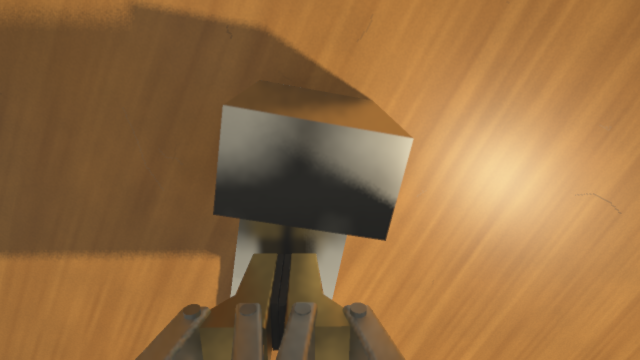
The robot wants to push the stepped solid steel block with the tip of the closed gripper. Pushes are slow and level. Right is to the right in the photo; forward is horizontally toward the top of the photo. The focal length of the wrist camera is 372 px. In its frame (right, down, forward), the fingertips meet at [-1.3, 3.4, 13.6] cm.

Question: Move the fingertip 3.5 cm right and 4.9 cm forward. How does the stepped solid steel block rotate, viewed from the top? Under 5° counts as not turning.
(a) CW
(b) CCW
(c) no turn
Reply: b

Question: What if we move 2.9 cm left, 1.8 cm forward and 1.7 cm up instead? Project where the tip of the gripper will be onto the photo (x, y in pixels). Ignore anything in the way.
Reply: [183, 257]

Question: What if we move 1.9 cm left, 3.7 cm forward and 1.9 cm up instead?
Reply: [207, 202]
